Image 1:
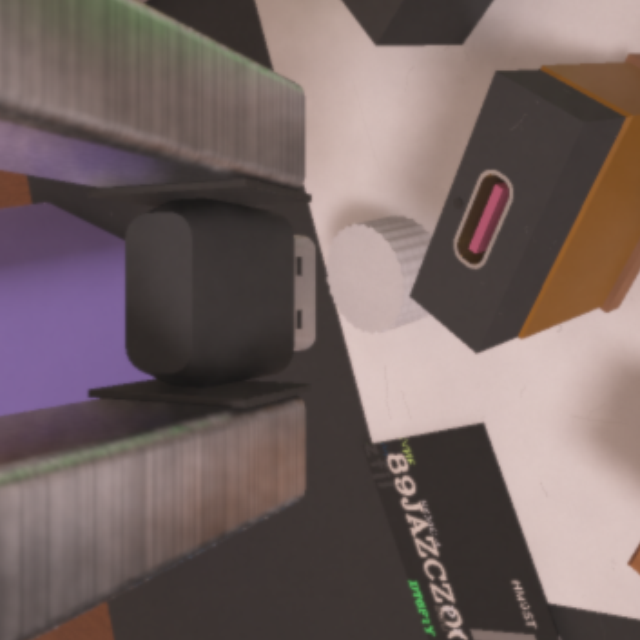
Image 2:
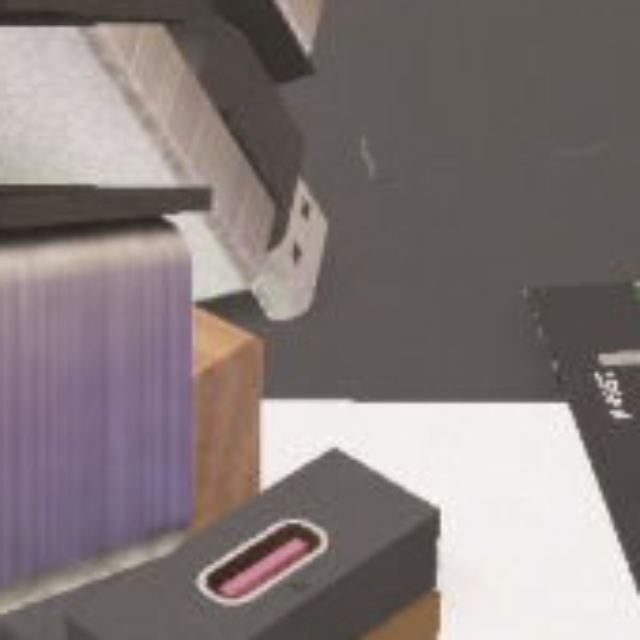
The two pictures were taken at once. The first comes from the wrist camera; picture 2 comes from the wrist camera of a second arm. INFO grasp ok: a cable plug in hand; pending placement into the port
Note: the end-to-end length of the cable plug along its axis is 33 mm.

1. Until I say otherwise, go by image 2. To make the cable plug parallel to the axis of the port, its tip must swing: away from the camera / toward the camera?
toward
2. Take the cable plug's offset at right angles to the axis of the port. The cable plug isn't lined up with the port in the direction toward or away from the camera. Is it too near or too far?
Too far
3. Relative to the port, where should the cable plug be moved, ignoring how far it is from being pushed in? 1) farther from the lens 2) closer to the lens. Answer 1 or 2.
2
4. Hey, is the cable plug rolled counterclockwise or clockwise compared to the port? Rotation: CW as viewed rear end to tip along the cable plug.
counterclockwise
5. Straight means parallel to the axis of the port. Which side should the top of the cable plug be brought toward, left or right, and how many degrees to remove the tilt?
Right, 26°
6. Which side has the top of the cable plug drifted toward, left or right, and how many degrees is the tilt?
Left, 26°
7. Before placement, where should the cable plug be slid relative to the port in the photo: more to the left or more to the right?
It should be slid more to the left.
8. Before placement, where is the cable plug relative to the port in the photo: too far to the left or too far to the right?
It's too far to the right.
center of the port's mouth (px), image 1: x=482, y=220
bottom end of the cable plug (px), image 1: x=298, y=292
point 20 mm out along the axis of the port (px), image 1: x=404, y=238
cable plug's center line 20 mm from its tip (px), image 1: x=224, y=292
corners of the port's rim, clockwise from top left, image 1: x=486, y=168, x=514, y=186, x=478, y=270, x=453, y=250
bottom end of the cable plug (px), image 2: x=298, y=269
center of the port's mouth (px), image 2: x=263, y=561
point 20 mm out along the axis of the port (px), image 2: x=265, y=431
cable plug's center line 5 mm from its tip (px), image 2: x=280, y=239
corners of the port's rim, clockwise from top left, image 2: x=195, y=581, x=293, y=518, x=330, y=541, x=232, y=606
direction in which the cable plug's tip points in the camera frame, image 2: [0.43, 0.72, 0.55]
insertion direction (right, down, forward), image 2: [-0.02, 0.87, 0.49]
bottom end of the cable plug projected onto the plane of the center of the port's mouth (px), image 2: x=293, y=540
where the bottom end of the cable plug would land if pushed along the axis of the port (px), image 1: x=472, y=246
